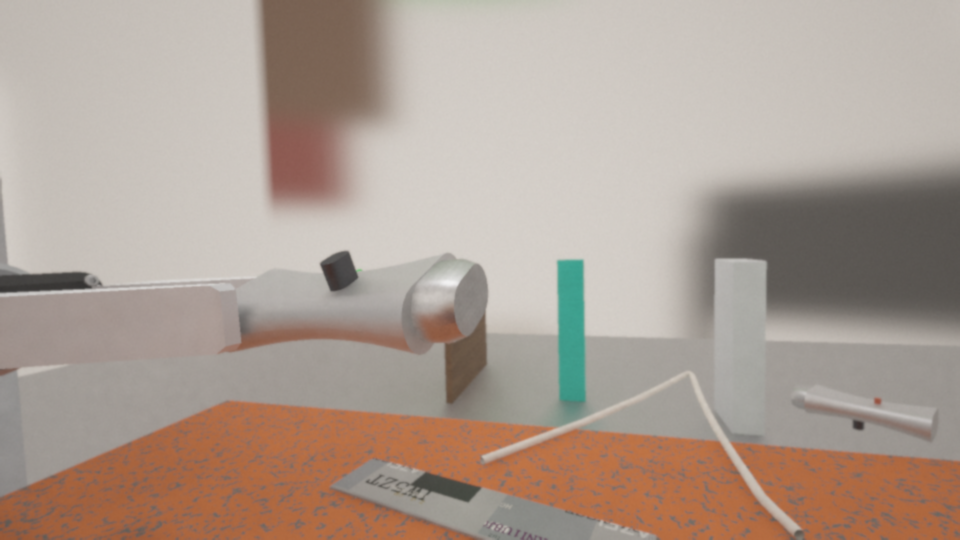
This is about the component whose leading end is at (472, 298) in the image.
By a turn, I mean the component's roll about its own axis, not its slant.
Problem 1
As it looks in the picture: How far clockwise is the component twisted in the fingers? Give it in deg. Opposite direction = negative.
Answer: -22
